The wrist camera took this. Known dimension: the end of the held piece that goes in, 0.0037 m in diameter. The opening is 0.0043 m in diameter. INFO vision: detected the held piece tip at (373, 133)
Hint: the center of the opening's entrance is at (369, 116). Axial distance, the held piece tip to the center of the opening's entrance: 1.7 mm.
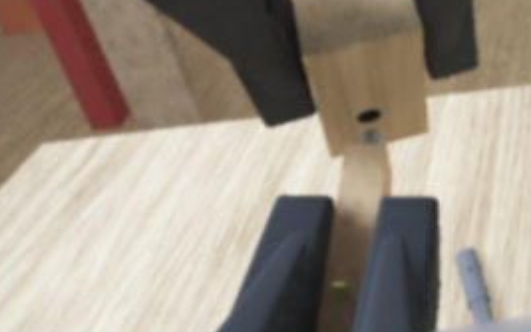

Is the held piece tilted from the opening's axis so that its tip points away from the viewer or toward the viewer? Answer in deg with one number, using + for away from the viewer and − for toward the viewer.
0

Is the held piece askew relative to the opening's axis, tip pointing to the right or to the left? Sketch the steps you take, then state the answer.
Tip at (373, 133)
30 mm back along its center line: (349, 319)
If it were straight, that would be at (411, 310)
The difference has a component of 62.8 px to the left
At about 6.89 px/mm, that's 62.8 / 6.89 = 9.1 mm
Its tail end leans asin(9.1 / 30) = 18° that way, so its tip points to the right
So: Right

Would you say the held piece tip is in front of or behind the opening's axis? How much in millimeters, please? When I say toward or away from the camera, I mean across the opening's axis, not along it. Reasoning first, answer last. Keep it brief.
Tip at (373, 133), opening at (369, 116)
Gap along the axis ≈ 1.7 mm
Pushed straight in, it lands at (371, 125)
Its miss has a component of 9.4 px away from the viewer
Scale that way ≈ 2.83 px/mm
Offset = 9.4 / 2.83 = 3.3 mm
So: 3.3 mm behind
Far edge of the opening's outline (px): (370, 122)
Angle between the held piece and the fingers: 28°
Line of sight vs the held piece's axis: 63°
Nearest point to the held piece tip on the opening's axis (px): (371, 124)
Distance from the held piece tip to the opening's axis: 3.3 mm
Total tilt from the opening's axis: 18°
